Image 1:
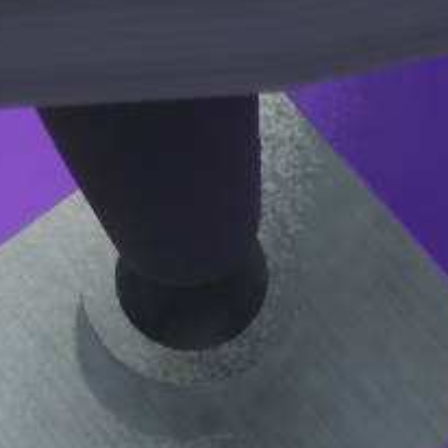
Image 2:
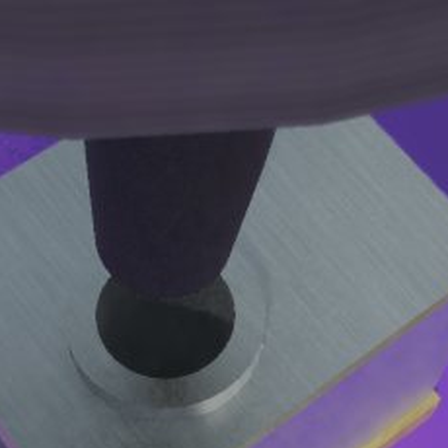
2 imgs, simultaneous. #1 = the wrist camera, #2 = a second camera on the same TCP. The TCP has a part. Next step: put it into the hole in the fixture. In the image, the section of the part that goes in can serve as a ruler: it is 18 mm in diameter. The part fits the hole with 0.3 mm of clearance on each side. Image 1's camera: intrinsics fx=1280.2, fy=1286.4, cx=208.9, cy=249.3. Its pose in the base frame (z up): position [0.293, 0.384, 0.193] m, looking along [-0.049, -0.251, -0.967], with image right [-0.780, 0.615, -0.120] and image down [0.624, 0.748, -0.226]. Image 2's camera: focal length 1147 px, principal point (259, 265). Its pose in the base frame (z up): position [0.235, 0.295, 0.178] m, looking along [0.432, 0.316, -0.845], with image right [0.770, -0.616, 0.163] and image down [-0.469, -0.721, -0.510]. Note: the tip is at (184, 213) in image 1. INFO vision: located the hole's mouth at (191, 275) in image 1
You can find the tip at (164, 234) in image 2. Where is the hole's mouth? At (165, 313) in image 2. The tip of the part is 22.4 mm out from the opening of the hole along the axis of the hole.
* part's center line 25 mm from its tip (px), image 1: (153, 104)
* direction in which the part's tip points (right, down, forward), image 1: [0.09, 0.34, 0.93]
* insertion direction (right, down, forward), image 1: [0.01, 0.31, 0.95]
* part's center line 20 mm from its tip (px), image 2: (175, 149)
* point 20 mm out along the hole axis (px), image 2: (163, 244)
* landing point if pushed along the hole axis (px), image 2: (166, 313)
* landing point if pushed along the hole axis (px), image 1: (190, 275)

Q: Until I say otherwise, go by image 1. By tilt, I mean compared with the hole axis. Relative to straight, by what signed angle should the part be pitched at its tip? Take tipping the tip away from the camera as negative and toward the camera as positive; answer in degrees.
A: -3°

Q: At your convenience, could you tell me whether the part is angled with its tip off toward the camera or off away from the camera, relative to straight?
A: Toward

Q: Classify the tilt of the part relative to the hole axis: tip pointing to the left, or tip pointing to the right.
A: right

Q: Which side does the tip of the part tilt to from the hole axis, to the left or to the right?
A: right

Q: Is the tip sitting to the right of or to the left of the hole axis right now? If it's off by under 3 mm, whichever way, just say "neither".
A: neither

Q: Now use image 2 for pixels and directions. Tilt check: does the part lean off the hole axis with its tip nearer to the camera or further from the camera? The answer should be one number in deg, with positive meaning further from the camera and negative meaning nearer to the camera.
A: 3

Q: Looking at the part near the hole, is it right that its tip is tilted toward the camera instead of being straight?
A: No
